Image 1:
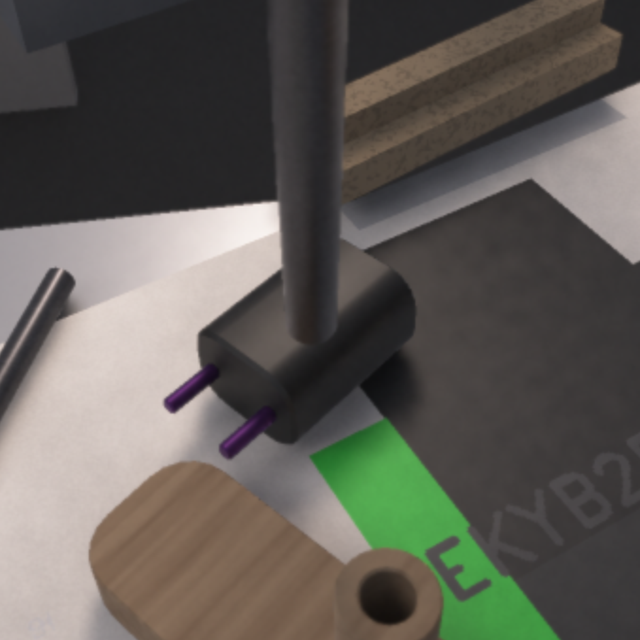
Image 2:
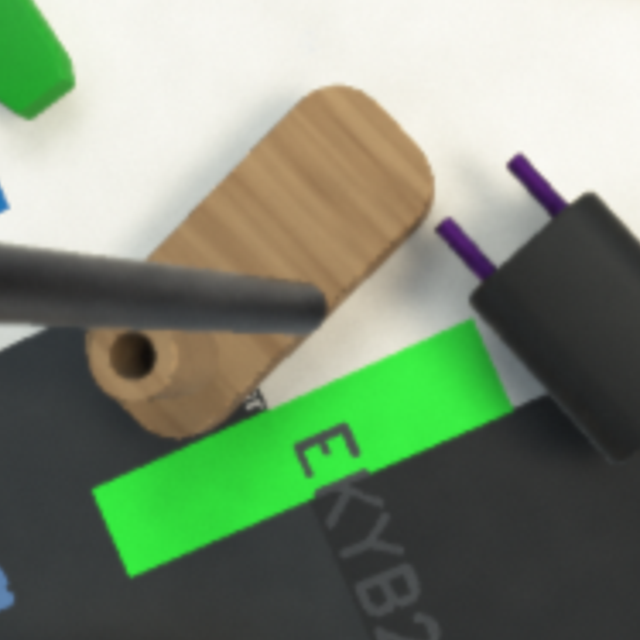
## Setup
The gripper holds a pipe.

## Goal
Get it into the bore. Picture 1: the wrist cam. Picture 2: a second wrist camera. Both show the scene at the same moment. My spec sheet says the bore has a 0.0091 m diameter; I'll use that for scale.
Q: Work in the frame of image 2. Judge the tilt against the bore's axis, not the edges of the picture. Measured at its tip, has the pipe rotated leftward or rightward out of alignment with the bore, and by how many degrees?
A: Rightward, 13.6°
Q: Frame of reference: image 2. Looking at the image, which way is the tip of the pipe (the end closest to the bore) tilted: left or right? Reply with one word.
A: right
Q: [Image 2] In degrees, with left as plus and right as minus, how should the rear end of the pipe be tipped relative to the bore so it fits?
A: -13.6°
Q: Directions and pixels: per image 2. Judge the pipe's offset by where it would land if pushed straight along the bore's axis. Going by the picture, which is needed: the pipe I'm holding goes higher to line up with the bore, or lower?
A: lower
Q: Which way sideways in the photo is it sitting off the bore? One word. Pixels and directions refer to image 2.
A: right
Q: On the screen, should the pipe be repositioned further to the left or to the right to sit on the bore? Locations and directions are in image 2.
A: It should be repositioned further to the left.
